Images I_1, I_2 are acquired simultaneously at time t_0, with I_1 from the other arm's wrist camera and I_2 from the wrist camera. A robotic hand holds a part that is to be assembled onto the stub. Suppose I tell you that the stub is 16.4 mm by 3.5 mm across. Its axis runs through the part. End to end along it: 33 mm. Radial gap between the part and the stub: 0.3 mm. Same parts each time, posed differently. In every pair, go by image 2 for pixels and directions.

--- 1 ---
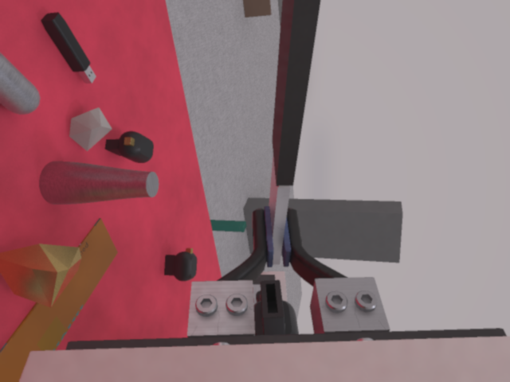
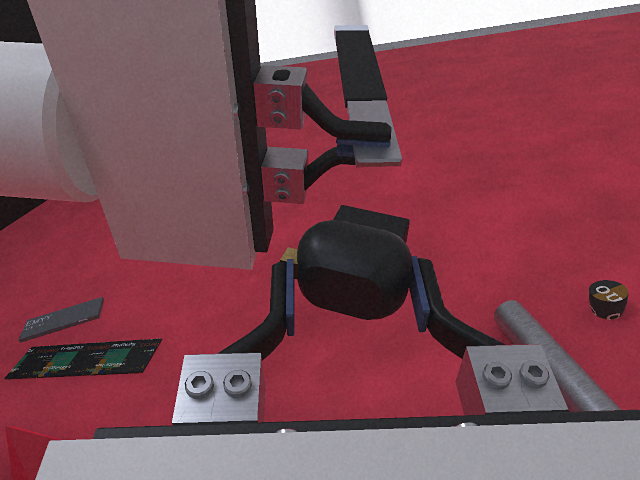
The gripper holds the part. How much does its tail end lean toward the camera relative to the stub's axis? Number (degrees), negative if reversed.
9

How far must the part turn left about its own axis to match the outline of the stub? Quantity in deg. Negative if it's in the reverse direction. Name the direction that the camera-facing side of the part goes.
0

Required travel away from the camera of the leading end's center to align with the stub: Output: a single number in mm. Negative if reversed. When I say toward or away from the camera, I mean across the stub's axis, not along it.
2.0

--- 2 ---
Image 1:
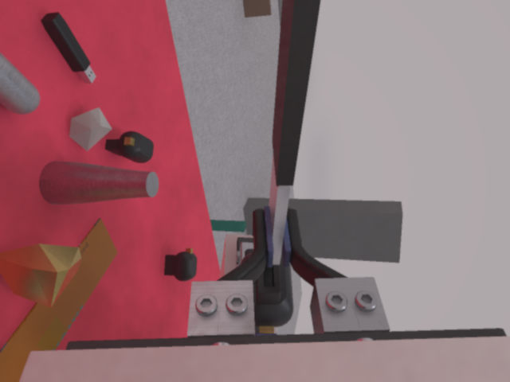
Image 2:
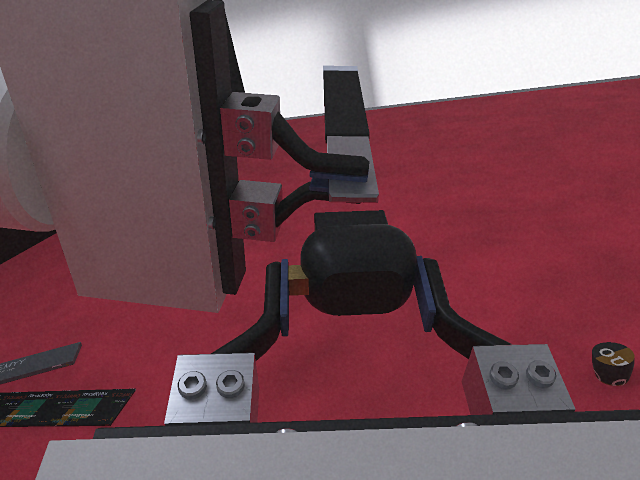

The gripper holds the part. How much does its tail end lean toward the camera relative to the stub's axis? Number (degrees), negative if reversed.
0

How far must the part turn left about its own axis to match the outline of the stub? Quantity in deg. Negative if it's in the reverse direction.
-1

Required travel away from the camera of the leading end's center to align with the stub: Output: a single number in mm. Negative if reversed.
-1.0

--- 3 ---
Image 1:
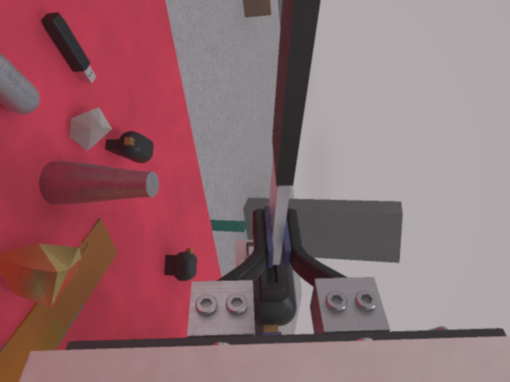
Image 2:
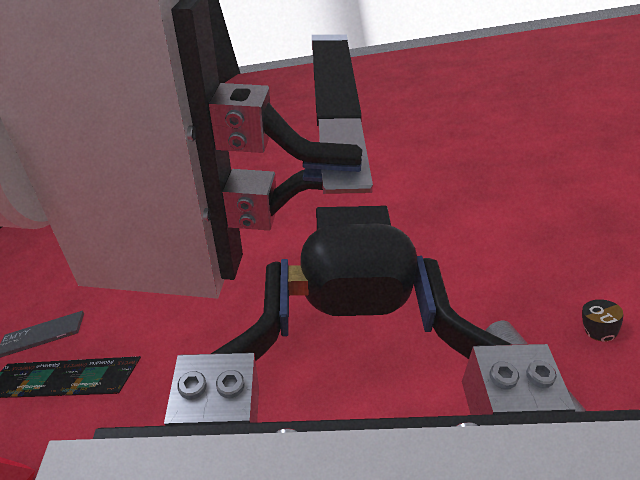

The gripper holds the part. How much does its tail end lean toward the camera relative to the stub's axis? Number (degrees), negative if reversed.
0

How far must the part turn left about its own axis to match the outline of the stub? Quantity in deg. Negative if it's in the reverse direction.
0

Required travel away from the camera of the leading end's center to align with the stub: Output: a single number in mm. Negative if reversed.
0.0
